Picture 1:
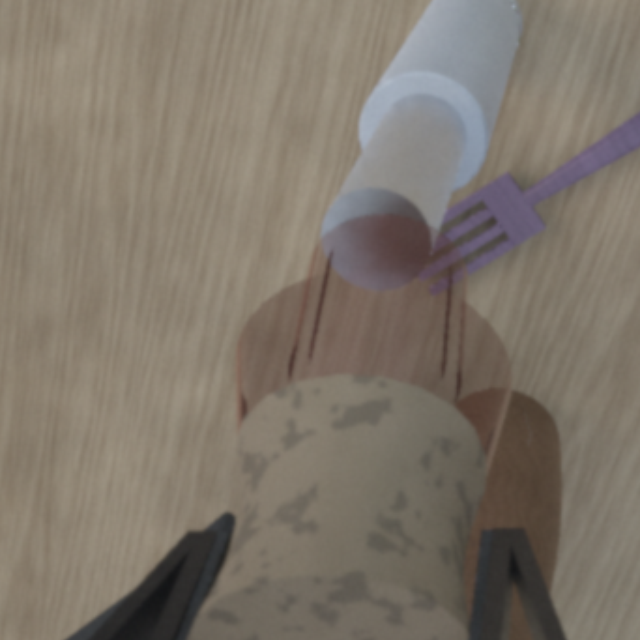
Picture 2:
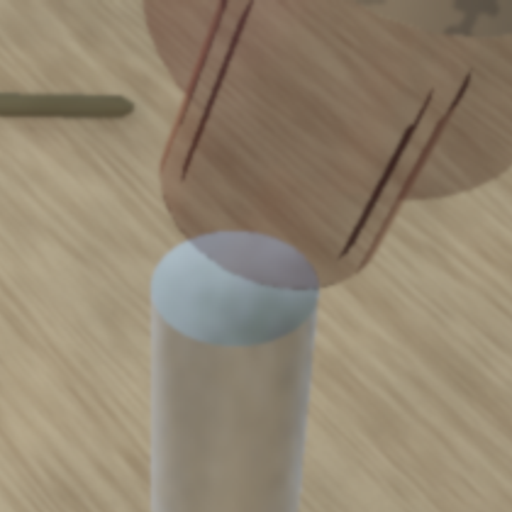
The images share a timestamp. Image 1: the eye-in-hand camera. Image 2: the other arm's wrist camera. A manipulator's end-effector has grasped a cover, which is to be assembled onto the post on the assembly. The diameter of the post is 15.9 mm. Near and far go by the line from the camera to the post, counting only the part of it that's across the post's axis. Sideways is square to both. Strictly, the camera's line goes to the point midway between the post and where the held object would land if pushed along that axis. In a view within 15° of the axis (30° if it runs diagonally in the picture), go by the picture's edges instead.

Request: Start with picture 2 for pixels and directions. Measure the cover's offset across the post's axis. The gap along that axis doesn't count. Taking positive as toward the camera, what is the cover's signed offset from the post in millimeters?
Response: -1.8 mm
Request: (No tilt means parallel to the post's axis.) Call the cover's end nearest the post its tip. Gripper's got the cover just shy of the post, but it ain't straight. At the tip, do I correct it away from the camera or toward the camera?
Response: Toward
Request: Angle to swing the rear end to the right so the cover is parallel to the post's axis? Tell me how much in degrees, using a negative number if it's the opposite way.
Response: -15
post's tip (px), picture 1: (376, 240)
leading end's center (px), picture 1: (389, 275)
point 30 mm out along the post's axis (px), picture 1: (335, 330)
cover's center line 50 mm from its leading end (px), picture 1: (348, 575)
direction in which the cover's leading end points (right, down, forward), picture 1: [-0.03, -0.68, 0.73]
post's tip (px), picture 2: (234, 287)
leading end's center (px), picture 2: (273, 195)
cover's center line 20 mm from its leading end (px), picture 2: (348, 30)
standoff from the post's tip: 9.4 mm
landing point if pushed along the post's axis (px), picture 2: (268, 275)
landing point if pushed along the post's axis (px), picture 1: (399, 249)
